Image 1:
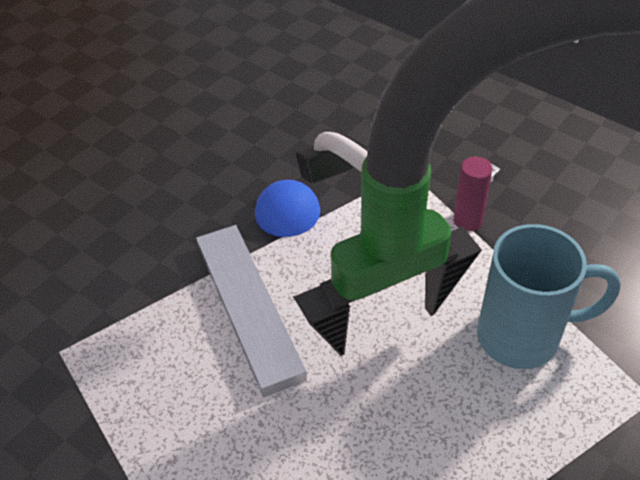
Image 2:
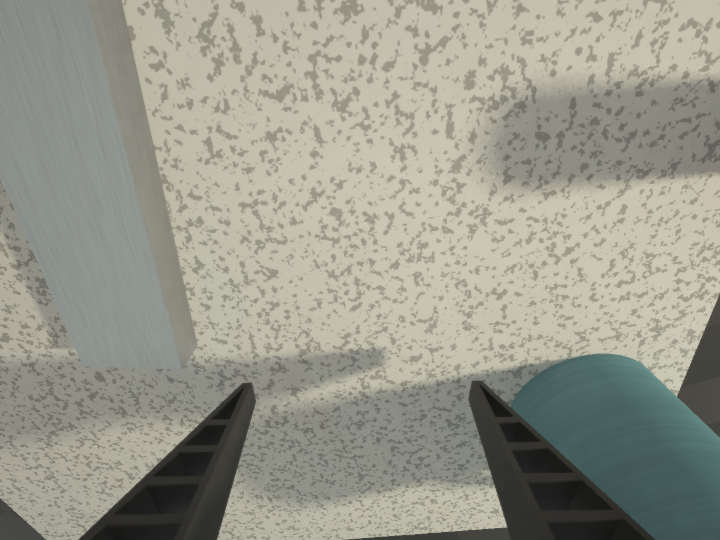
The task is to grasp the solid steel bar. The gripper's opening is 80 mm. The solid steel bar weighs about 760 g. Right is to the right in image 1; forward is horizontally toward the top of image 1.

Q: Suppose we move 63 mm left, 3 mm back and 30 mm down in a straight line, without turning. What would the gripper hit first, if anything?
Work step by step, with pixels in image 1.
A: Path of the gripper's tip: (385, 331) to (309, 354)
Height above the table: 25 mm to -4 mm
After 32 mm, a finger hits the solid steel bar at (298, 356).
Answer: The solid steel bar
